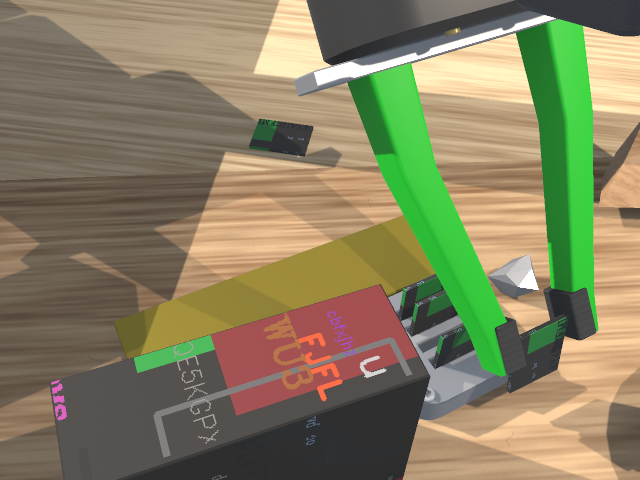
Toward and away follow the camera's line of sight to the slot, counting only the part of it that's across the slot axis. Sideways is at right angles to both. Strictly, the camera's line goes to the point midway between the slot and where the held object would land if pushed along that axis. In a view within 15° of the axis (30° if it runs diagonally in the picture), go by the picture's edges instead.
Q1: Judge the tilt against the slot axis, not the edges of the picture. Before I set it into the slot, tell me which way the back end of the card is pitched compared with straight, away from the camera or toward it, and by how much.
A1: Away from the camera by 5°
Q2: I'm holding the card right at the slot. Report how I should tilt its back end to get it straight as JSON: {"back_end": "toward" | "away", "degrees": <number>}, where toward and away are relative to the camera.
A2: {"back_end": "toward", "degrees": 5}
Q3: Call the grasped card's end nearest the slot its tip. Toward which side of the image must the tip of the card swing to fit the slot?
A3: Left
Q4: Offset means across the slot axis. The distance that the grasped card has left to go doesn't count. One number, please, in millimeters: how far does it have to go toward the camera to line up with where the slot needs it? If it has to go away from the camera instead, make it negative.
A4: -5.2 mm
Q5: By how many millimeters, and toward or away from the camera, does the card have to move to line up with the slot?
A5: 5.2 mm away from the camera.
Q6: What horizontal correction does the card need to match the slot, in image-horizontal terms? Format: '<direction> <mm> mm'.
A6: left 38.4 mm
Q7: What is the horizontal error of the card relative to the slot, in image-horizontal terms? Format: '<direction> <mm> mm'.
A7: right 38.4 mm
